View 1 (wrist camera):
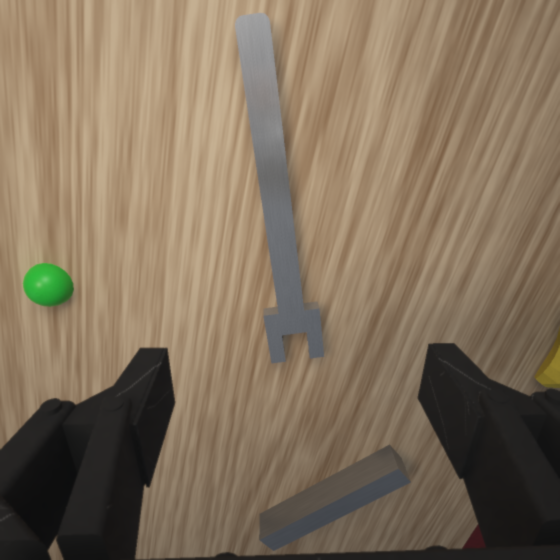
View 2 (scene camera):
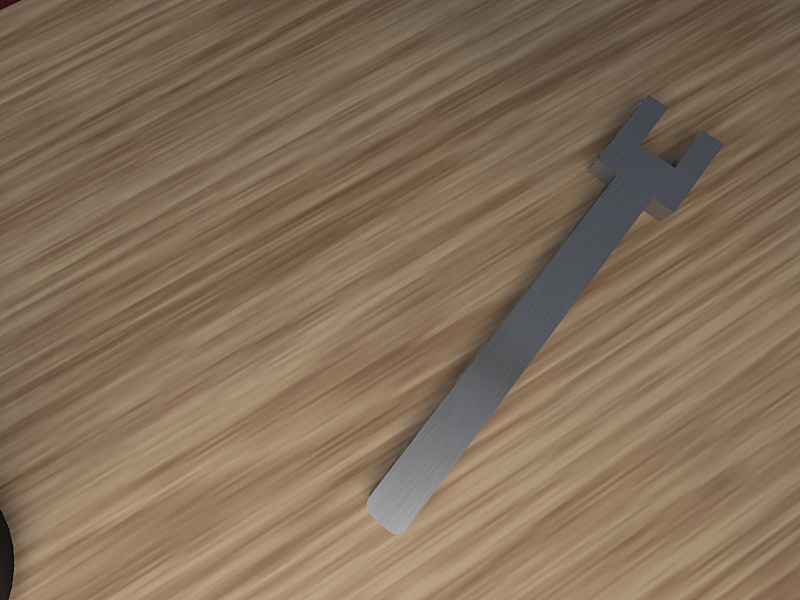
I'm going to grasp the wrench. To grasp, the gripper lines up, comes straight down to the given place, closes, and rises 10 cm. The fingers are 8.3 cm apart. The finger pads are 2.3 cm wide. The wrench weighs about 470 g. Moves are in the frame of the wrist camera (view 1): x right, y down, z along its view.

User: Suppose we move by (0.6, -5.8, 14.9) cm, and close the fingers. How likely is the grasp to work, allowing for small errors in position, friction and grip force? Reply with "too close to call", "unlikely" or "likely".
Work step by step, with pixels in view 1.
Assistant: Open fingertips: (238, 243) and (353, 242)
Their height above the table: 0.3 cm
Way in: clear.
The fingers overlap it by 0.8 cm from their tips.
Width at the pads: 2.2 cm
Once gripped, the pads press on it head-on.
Weight: about 470 g
Center of mass: (280, 232), 0.9 cm horizontally from the middle of where it's gripped
The pads can hold that.
Answer: likely

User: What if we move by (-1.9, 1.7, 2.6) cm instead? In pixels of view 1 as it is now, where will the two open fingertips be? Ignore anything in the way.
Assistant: (141, 401) and (350, 397)

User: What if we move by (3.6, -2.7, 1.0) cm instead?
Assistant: (281, 292) and (512, 289)

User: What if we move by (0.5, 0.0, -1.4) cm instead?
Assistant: (174, 387) and (456, 381)

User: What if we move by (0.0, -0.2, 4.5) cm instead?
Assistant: (200, 345) and (385, 342)

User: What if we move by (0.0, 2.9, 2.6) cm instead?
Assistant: (190, 434) and (398, 429)

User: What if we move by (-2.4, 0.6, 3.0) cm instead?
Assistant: (134, 370) and (337, 367)

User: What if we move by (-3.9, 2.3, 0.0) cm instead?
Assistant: (52, 447) and (306, 441)

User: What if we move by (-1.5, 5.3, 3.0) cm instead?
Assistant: (156, 488) and (359, 483)
